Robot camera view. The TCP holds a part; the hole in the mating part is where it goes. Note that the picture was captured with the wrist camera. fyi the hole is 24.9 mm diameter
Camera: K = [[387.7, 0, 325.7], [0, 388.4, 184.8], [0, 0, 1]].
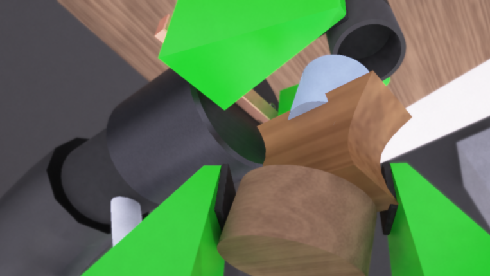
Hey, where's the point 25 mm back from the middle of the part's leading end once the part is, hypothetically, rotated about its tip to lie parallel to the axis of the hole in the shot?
(351, 135)
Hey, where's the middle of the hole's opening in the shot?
(369, 55)
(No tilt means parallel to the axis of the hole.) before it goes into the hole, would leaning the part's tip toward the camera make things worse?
yes
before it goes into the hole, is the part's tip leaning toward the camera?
yes
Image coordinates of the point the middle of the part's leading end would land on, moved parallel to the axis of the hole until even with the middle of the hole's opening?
(329, 44)
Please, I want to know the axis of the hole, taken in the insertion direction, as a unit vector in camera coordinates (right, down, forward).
[-0.12, -0.78, 0.62]
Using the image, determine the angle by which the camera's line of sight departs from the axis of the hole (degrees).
35
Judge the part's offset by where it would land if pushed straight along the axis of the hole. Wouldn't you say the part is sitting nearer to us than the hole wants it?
Yes
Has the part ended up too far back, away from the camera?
No
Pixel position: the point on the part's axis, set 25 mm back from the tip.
(323, 142)
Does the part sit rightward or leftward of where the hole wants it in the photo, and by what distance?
Leftward, 13 mm
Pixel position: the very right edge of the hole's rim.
(401, 44)
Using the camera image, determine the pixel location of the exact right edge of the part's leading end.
(373, 80)
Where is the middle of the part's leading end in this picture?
(338, 83)
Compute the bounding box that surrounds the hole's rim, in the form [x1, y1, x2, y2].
[337, 24, 401, 82]
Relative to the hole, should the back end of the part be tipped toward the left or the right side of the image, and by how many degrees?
Toward the right side, 20 degrees
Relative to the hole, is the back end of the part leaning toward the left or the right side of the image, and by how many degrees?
Toward the left side, 20 degrees
